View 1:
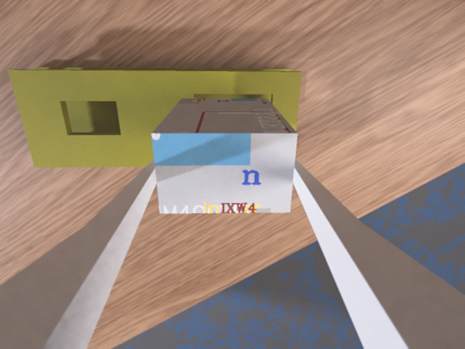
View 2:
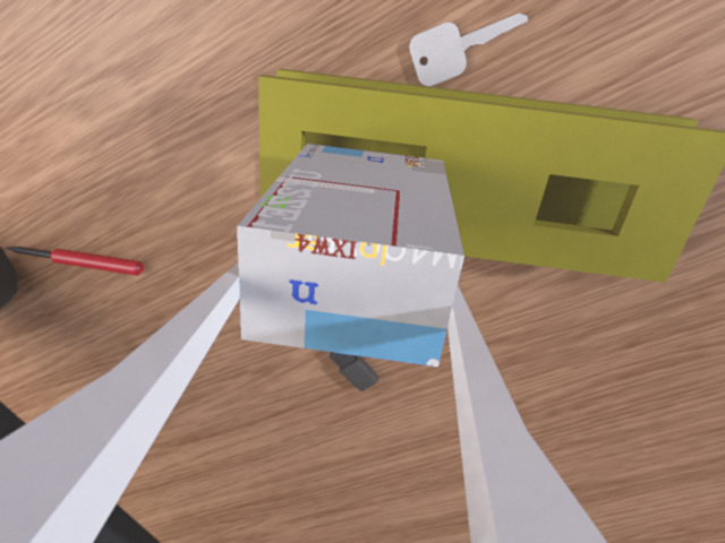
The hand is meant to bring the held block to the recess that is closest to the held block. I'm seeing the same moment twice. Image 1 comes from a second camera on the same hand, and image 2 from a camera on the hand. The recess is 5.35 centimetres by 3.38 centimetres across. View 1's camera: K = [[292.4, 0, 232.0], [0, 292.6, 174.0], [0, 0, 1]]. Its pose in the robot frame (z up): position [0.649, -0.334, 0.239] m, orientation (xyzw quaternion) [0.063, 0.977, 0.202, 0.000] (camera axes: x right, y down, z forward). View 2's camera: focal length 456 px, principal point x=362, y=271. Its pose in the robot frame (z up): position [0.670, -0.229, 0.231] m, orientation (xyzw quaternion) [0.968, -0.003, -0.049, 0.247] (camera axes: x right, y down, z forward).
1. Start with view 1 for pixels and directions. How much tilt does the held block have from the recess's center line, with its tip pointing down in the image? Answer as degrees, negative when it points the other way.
0
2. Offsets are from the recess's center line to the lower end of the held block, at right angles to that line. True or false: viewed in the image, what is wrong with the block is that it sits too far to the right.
False
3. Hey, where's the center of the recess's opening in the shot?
x=233, y=118
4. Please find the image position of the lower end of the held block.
x=224, y=124
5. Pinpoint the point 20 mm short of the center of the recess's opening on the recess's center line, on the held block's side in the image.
x=234, y=125
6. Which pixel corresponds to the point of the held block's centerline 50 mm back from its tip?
x=225, y=149
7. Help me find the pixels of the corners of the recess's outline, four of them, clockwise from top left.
x=193, y=93, x=273, y=94, x=270, y=142, x=195, y=142
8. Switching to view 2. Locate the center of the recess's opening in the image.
x=360, y=177
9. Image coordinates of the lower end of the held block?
x=370, y=193
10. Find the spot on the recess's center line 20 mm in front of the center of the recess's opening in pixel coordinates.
x=355, y=192
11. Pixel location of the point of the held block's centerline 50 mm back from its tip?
x=357, y=246
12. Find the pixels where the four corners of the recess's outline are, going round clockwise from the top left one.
x=301, y=130, x=427, y=146, x=414, y=220, x=298, y=205
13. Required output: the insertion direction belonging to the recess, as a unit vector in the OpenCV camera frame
[0.09, -0.48, 0.87]
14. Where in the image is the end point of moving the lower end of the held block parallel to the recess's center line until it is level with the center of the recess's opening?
x=373, y=179
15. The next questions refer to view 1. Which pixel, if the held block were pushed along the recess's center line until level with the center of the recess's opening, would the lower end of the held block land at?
x=224, y=118
